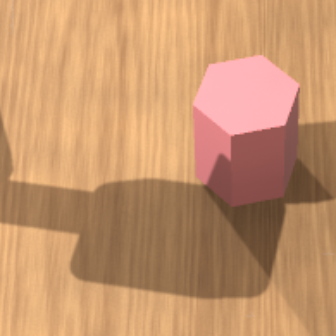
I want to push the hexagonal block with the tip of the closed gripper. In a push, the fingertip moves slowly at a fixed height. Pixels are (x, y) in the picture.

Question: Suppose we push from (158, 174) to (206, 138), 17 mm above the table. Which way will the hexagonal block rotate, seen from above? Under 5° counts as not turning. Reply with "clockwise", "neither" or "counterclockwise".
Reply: clockwise
